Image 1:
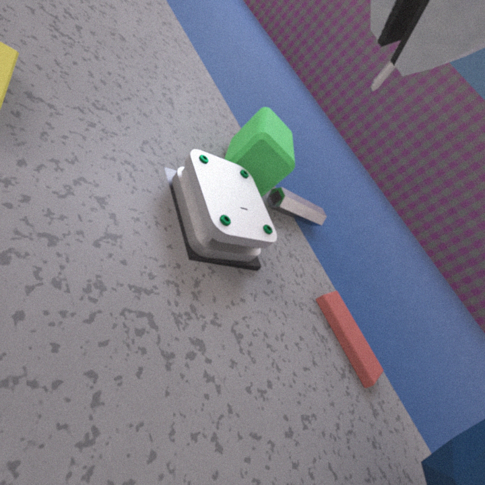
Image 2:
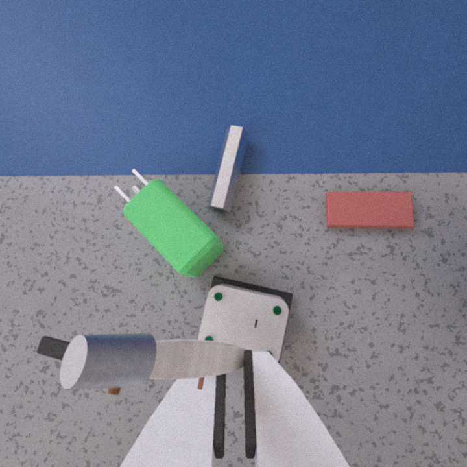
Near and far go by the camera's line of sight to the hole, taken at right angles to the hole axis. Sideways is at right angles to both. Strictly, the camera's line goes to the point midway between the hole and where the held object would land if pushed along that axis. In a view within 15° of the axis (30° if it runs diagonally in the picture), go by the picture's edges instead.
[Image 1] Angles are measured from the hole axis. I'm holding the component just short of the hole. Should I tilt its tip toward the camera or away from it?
Away from the camera.
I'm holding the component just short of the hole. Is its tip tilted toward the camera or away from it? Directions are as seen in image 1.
Toward the camera.
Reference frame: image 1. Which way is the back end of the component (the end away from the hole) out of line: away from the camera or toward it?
Away from the camera
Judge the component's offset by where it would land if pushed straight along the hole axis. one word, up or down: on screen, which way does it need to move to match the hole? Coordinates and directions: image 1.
up
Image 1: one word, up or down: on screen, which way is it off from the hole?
down
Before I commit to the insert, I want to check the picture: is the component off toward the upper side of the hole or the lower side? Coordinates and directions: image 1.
It's off toward the lower side in the picture.
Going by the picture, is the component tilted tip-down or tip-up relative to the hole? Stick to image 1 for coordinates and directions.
tip-down
